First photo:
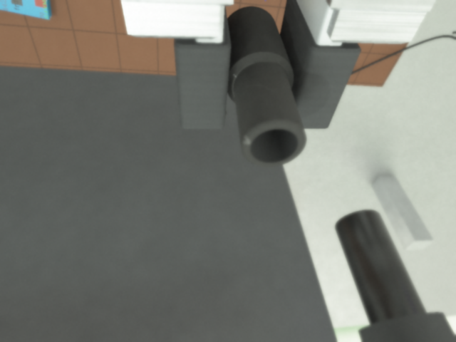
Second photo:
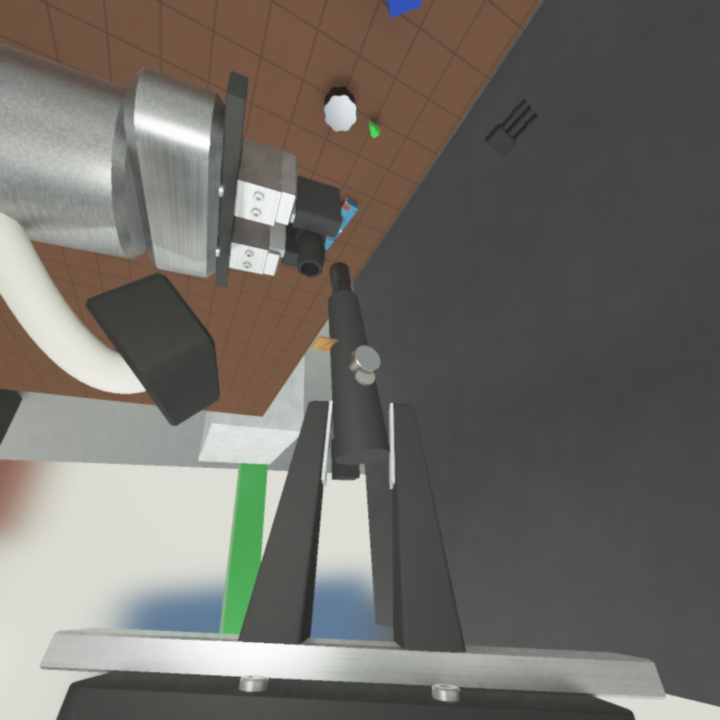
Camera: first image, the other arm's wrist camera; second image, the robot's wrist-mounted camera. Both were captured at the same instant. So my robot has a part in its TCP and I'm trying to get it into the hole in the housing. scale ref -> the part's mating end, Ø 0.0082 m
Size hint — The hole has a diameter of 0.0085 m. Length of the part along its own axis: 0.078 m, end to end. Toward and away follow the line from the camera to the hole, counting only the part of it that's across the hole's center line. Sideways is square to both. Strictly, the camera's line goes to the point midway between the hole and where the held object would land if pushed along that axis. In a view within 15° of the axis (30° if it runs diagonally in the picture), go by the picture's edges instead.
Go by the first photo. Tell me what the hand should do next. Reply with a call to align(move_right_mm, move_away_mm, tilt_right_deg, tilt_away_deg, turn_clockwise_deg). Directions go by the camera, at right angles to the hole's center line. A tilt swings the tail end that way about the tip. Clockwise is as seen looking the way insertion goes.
align(-9.8, -14.3, -2, -5, 0)
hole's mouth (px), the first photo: (274, 146)
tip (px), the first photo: (356, 220)
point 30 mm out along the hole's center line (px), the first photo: (315, 332)
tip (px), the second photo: (339, 269)
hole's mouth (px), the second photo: (309, 269)
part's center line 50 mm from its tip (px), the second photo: (352, 374)
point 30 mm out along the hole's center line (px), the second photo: (308, 324)
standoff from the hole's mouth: 10.1 mm
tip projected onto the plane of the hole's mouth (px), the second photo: (338, 251)
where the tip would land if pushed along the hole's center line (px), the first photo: (340, 177)
